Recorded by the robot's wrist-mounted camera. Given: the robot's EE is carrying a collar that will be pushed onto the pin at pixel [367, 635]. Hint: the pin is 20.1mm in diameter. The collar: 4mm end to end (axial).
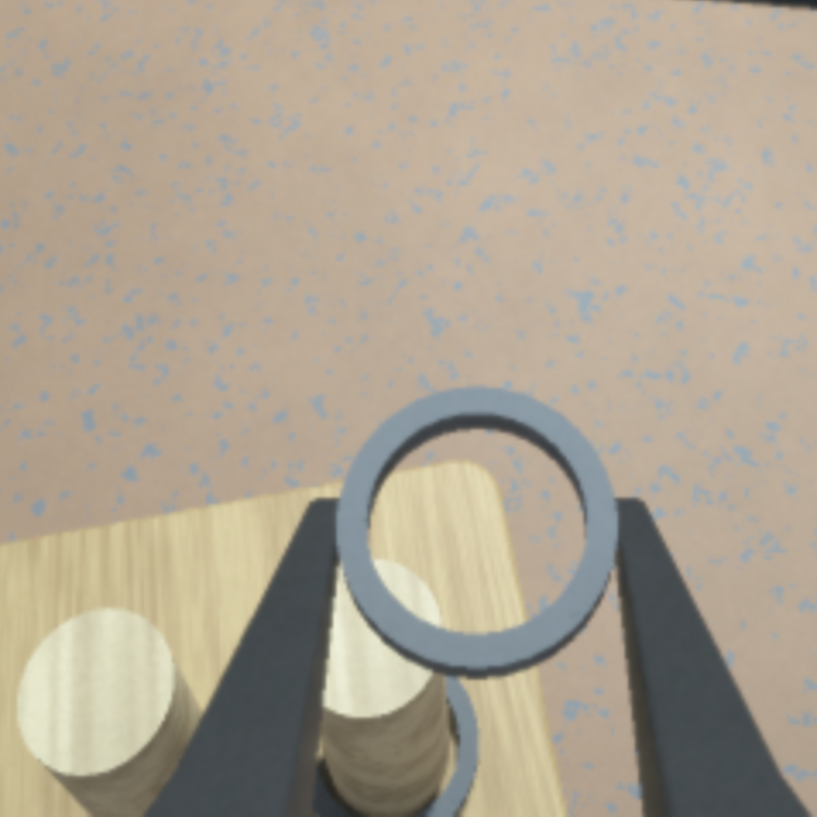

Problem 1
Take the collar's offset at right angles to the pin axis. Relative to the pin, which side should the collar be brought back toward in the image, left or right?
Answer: Left

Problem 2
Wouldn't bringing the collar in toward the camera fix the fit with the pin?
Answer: No
